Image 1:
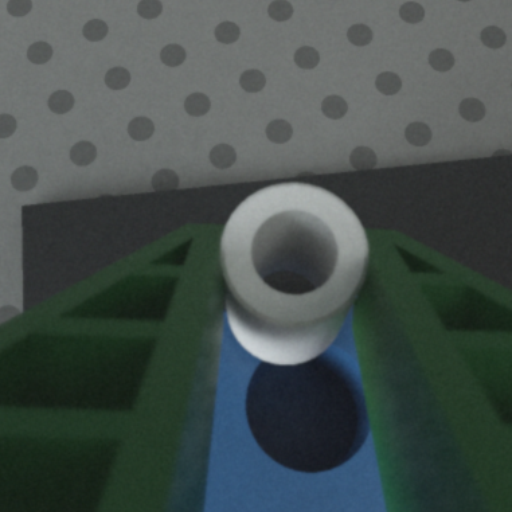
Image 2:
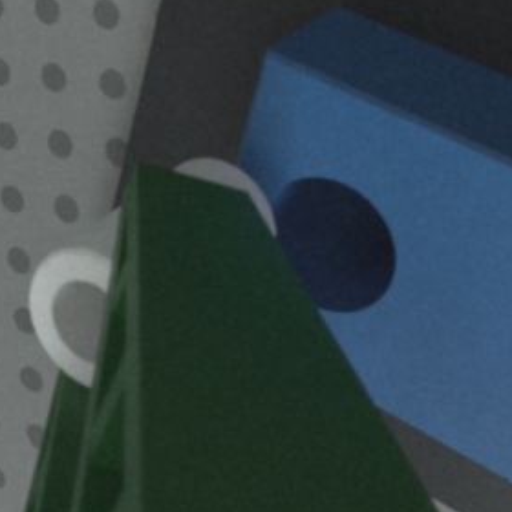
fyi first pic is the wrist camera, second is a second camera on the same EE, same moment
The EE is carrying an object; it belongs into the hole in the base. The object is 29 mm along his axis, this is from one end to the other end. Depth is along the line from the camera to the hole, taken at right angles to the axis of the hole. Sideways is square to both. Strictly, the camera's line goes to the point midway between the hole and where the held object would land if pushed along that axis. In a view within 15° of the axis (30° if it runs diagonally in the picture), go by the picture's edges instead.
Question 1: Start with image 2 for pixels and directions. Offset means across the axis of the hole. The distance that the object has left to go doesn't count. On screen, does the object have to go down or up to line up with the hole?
Down
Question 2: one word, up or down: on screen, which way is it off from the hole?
up
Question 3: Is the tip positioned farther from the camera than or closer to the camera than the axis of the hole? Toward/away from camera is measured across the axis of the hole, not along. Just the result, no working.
Farther
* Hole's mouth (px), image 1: [309, 404]
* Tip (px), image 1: [285, 304]
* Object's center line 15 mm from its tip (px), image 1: [289, 280]
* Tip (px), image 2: [216, 220]
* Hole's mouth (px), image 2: [327, 245]
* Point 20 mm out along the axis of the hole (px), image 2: [255, 316]
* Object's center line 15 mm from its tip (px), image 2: [156, 268]
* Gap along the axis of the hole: 3.9 mm
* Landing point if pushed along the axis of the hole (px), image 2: [230, 209]
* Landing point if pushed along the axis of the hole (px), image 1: [284, 309]
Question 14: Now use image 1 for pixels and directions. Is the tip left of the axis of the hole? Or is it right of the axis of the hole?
Left
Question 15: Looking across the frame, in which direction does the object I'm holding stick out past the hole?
To the left.
